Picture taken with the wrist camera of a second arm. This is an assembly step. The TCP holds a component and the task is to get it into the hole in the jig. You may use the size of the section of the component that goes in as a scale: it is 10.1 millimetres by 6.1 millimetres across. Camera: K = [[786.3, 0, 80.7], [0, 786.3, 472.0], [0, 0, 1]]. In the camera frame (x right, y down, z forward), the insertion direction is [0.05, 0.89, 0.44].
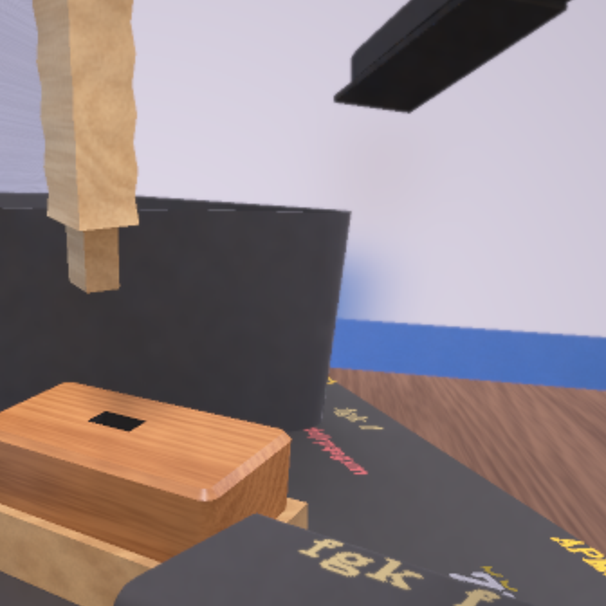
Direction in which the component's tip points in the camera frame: [0.05, 0.89, 0.44]
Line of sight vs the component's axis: 77°
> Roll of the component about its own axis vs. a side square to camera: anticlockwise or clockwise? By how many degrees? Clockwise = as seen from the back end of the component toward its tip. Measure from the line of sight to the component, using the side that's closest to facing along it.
Anticlockwise, 18°
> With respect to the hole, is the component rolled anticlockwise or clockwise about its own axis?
Clockwise
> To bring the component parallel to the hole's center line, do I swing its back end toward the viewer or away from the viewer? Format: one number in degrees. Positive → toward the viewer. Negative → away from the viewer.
0
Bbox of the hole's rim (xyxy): [86, 410, 147, 432]
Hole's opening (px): [116, 421]
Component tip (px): [93, 285]
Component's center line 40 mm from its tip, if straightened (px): [82, 27]
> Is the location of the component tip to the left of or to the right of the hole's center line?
Left
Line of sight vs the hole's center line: 67°
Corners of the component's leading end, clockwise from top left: [70, 281], [100, 278], [118, 288], [86, 293]
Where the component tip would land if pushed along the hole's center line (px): [100, 428]
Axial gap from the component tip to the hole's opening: 28 mm
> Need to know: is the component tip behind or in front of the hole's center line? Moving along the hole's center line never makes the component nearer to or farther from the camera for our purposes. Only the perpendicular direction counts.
In front
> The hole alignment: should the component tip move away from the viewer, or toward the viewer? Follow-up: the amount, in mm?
Away, 3 mm
